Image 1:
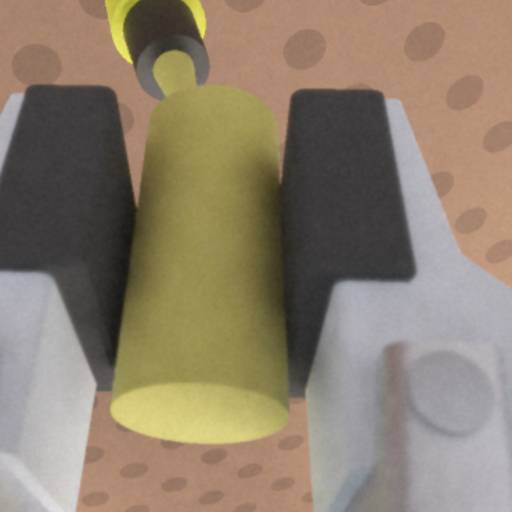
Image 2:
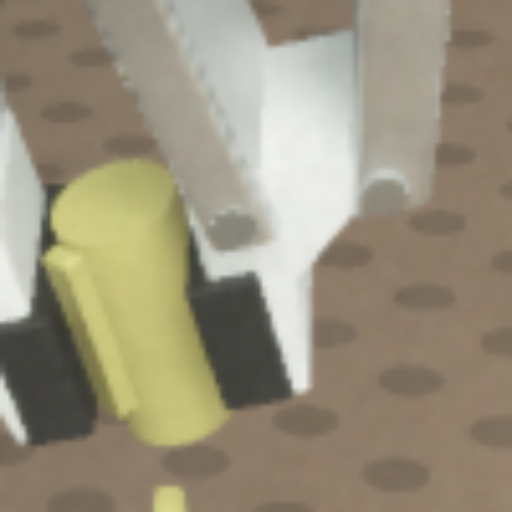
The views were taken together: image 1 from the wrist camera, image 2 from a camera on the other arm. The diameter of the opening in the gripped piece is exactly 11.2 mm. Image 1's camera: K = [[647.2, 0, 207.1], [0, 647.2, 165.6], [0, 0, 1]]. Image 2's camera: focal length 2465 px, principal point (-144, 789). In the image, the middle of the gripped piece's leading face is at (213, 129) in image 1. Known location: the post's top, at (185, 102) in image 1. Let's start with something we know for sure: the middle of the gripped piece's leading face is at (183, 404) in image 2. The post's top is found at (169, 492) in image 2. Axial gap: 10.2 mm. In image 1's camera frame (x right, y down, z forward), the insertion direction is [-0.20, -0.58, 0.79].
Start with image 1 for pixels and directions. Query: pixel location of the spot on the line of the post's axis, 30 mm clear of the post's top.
(248, 283)
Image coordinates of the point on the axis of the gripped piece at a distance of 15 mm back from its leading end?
(207, 253)
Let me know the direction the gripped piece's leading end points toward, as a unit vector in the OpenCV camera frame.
[0.04, -0.77, 0.63]
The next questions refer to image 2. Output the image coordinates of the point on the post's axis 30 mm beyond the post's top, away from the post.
(171, 251)
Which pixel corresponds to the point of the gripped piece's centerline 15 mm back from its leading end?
(148, 305)
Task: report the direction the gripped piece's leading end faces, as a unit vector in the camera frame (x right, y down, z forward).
[0.35, 0.61, 0.71]
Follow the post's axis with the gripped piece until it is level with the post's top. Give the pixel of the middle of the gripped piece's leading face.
(182, 482)
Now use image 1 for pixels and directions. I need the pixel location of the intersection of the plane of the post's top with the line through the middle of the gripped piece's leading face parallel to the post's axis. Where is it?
(195, 83)
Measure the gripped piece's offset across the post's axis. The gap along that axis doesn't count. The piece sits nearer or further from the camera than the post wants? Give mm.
Nearer, 1.9 mm.
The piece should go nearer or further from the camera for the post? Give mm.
Further, 1.9 mm.
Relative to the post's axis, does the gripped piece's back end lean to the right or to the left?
Left
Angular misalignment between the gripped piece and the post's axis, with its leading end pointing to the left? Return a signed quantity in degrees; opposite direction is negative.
-17
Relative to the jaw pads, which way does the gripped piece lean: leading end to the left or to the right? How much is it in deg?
0°
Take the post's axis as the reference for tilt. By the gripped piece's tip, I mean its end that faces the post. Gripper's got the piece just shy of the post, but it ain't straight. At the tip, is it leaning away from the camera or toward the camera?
Toward
